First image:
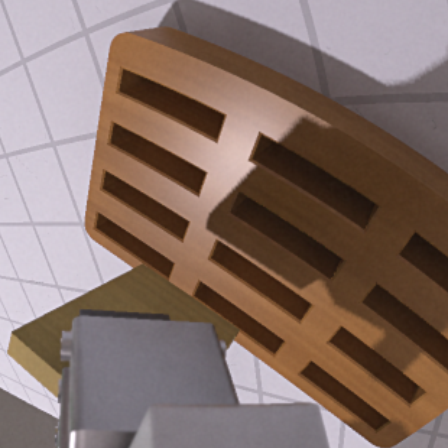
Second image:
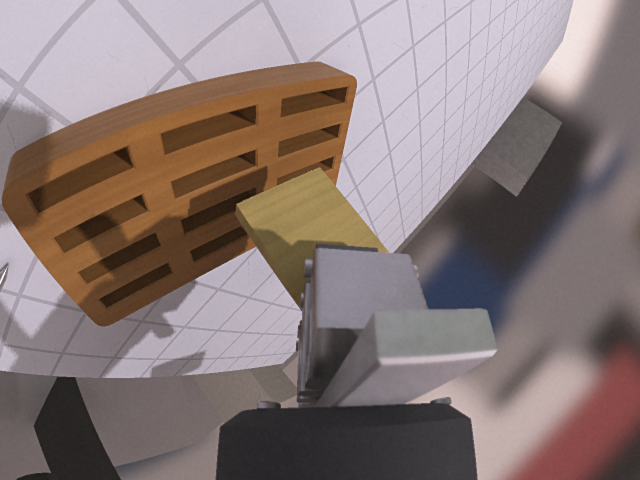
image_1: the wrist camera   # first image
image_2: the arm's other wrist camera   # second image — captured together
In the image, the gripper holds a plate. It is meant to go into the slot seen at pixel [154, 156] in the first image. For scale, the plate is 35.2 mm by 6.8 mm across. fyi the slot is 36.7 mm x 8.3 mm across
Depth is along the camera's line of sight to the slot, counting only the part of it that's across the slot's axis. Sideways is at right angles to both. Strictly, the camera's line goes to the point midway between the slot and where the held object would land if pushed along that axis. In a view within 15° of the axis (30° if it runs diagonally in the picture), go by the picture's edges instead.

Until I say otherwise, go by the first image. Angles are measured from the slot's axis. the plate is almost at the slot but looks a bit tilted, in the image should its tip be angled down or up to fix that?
its tip should be angled up.

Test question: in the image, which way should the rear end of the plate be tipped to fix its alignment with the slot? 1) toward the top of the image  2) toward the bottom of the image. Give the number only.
2

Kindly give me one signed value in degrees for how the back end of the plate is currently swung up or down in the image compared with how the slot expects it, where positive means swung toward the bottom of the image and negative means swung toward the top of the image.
-7.4°

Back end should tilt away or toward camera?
away

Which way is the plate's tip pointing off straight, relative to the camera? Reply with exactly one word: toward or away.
away

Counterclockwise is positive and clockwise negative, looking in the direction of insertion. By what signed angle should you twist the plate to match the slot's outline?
-1.6°

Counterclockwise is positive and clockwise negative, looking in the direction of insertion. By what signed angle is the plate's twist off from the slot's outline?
+1.6°

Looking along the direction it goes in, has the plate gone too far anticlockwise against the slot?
Yes

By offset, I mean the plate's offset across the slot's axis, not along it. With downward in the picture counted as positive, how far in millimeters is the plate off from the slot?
+41.7 mm

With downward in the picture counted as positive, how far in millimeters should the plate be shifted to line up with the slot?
-41.7 mm
